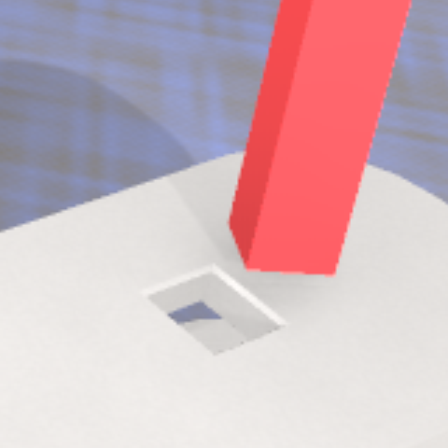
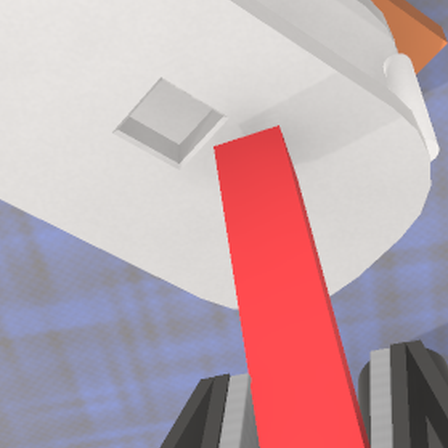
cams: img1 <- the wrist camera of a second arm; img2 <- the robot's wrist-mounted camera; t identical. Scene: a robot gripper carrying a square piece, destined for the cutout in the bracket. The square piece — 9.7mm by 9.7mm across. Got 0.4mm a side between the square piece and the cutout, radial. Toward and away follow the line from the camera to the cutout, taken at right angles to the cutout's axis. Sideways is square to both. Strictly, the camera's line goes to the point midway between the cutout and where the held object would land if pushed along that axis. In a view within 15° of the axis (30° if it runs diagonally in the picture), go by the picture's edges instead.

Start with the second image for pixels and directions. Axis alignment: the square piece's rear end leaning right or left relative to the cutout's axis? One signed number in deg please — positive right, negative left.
4
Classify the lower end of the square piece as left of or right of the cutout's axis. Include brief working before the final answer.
Tip at (256, 162), cutout at (170, 125)
Gap along the axis ≈ 2.0 mm
Pushed straight in, it lands at (255, 154)
Its miss has a component of 83.8 px right
Scale that way ≈ 7.06 px/mm
Offset = 83.8 / 7.06 = 11.9 mm
Answer: right
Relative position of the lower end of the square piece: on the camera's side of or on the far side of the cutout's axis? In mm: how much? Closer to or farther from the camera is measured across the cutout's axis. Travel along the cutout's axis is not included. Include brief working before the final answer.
The second image: tip at (256, 162), cutout at (170, 125)
The first image: tip at (280, 249), cutout at (214, 307)
Let g be the gap along the axis, d the offset away from the second image's camera, and s the offset to the right in the second image
s ≈ 11.9 mm
In the second image it looks 5.1 mm out along the axis: 0.59 g + 0.8 d - 0.05 s = 5.1
In the first image it looks 9.0 mm out along the axis: 0.8 g + 0.06 d + 0.6 s = 9.0
Solving: g = 1.9 mm, d = 5.7 mm
Answer: far side, 5.7 mm
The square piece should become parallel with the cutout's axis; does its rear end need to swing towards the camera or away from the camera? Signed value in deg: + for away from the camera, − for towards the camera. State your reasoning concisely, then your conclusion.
If it were straight, the square piece would be seen about 39° from end-on
It's seen about 34° from end-on
Its rear end leans 39 - 34 = 5° towards the camera, so its tip points away from the camera
Answer: 5
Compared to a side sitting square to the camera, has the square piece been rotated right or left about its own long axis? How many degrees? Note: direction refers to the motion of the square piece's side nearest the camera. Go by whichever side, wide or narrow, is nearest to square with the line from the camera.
left, 7 degrees
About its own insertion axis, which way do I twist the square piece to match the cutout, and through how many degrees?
Counterclockwise, through 35 degrees.
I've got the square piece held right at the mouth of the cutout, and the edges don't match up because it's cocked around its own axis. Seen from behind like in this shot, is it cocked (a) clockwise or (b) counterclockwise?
a
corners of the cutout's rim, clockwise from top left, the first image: (146, 292), (213, 267), (282, 323), (214, 350)
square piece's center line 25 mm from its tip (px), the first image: (328, 58)
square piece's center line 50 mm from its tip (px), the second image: (313, 431)
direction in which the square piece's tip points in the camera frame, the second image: [-0.19, -0.48, 0.86]
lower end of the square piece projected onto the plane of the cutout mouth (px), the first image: (275, 261)
